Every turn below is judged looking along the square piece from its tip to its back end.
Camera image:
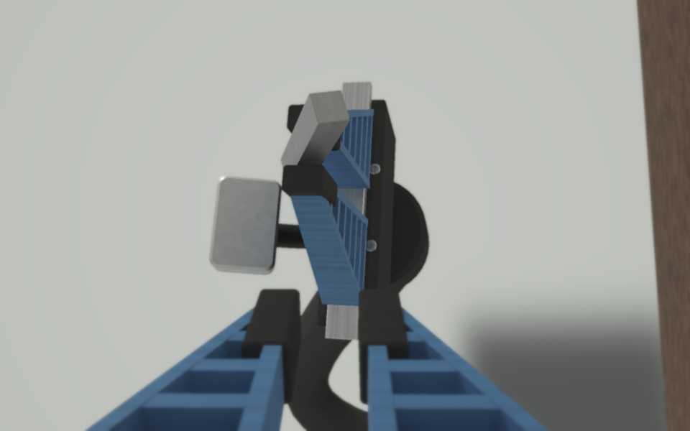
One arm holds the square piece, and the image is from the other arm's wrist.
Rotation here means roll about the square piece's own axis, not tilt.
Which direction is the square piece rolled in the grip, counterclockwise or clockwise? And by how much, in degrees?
counterclockwise, 18°
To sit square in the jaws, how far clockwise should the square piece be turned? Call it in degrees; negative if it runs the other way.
18
